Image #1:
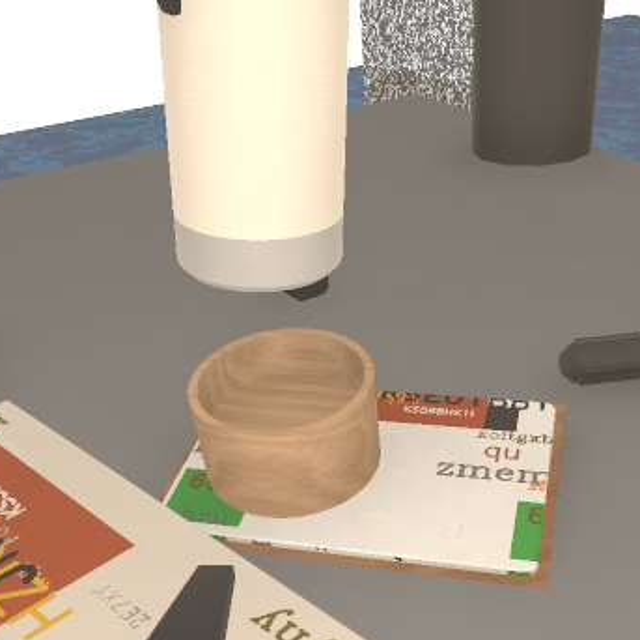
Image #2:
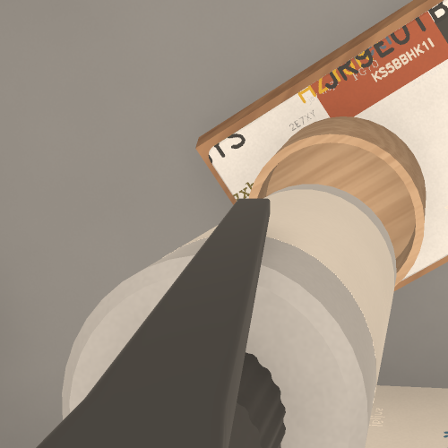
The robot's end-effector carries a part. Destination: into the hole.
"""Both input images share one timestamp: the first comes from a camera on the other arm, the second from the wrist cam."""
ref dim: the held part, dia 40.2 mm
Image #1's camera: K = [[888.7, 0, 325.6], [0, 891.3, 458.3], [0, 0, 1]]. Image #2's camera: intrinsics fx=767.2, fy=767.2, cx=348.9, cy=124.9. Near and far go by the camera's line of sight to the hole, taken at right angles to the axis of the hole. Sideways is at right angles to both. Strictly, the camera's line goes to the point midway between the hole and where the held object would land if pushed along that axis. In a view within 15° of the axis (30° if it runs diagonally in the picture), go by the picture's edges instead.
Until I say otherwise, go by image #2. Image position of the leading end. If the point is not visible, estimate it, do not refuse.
(312,266)
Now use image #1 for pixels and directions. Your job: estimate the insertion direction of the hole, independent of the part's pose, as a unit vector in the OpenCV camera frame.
[0.10, 0.76, 0.64]
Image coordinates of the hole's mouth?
(280,378)
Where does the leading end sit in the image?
(260,262)
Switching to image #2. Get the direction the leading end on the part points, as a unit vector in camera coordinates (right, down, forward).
[0.10, -0.03, 0.99]
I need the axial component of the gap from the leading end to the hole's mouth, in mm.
35 mm
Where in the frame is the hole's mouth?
(334,222)
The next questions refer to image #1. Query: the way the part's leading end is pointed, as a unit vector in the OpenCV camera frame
[-0.02, 0.83, 0.56]
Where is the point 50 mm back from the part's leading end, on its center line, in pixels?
(254,40)
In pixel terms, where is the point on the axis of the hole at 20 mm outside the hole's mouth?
(270,314)
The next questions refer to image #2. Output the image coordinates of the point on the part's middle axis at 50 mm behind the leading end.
(269,328)
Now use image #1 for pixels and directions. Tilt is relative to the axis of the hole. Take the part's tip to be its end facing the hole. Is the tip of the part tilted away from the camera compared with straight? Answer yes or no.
no
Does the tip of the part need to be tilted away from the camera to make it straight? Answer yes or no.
yes
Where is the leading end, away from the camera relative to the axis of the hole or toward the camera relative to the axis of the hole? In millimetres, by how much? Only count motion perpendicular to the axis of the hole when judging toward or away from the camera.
0 mm
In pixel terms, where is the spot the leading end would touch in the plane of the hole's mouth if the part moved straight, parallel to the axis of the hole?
(279,377)
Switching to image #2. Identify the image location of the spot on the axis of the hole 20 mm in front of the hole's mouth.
(324,246)
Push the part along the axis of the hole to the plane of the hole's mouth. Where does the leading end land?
(332,222)
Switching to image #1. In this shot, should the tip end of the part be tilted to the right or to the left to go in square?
It should be tilted to the right.
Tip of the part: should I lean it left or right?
Right.
